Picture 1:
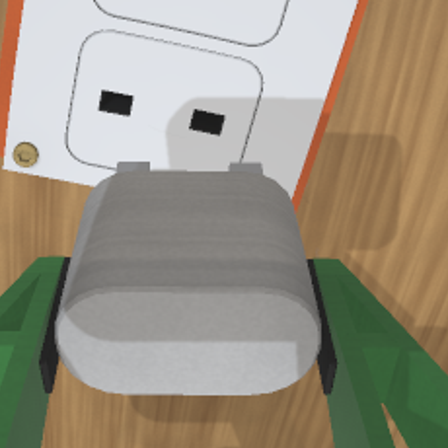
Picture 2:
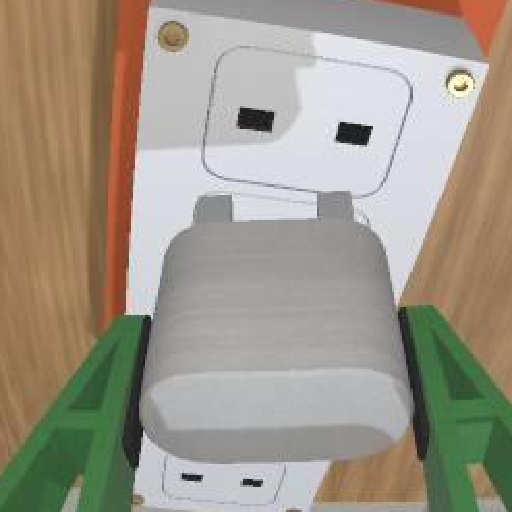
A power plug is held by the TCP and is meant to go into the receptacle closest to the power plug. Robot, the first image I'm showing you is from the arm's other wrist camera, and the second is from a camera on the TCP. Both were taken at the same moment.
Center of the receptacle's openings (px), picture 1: (161, 112)
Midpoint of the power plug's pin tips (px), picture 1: (189, 169)
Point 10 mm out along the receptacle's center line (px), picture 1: (159, 128)
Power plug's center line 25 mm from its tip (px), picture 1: (188, 239)
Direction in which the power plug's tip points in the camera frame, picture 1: [-0.01, -0.60, 0.80]
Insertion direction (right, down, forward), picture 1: [-0.01, -0.56, 0.83]
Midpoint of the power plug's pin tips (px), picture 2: (274, 200)
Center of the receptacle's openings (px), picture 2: (305, 126)
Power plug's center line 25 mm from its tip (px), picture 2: (275, 290)
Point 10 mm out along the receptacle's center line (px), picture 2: (307, 152)
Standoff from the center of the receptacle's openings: 28.1 mm
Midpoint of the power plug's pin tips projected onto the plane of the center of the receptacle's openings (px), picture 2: (273, 122)
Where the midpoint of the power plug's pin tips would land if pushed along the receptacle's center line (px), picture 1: (190, 118)
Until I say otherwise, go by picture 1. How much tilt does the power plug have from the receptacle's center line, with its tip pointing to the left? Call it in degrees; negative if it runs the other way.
+1
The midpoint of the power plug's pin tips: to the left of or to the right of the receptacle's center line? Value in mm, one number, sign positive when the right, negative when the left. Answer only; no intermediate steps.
+7.0
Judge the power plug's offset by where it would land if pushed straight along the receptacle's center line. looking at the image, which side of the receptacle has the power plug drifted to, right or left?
right
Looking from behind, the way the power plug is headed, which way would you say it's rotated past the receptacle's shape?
Counterclockwise.
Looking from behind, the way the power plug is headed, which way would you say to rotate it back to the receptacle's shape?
Clockwise.
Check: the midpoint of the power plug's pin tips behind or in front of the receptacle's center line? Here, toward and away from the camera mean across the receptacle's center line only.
Behind
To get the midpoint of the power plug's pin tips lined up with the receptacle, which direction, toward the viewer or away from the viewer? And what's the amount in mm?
Toward, 1.0 mm
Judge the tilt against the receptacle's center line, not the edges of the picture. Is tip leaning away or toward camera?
toward
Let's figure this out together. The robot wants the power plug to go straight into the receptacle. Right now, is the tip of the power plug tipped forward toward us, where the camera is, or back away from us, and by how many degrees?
Forward toward us, 2 degrees.
